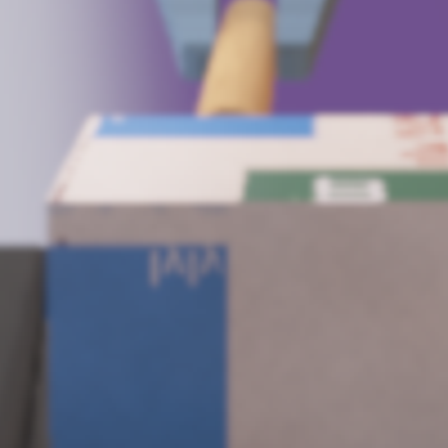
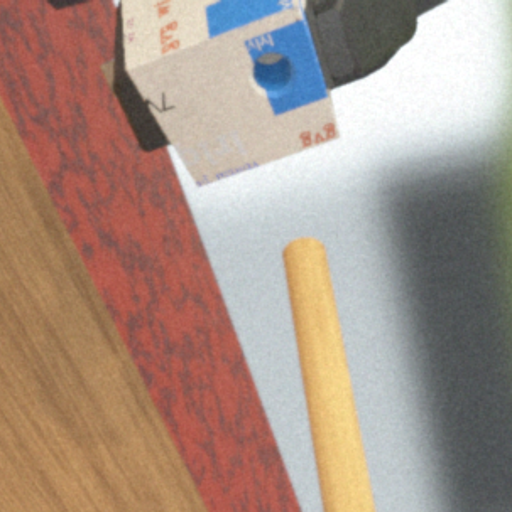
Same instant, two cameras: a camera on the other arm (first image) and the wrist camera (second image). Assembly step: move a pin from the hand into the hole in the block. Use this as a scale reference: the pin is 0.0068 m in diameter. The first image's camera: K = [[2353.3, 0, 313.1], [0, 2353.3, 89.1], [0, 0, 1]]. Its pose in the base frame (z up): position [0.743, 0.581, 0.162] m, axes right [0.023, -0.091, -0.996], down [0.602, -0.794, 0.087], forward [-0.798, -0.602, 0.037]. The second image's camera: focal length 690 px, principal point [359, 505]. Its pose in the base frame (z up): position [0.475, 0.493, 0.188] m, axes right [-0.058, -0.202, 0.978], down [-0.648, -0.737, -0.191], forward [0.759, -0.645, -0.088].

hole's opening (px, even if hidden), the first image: [208, 253]
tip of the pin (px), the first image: [228, 145]
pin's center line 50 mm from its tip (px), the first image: [245, 58]
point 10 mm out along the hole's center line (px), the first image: [214, 221]
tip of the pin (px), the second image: [304, 253]
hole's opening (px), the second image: [272, 75]
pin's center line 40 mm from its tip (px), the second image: [344, 485]
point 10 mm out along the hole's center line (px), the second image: [279, 114]
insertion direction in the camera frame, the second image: [-0.17, -0.91, 0.38]
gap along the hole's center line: 40.8 mm
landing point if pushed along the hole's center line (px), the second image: [272, 75]
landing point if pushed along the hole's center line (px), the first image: [208, 254]
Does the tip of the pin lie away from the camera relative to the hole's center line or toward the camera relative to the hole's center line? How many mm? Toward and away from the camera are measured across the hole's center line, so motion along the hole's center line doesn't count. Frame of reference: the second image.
away, 0.1 mm
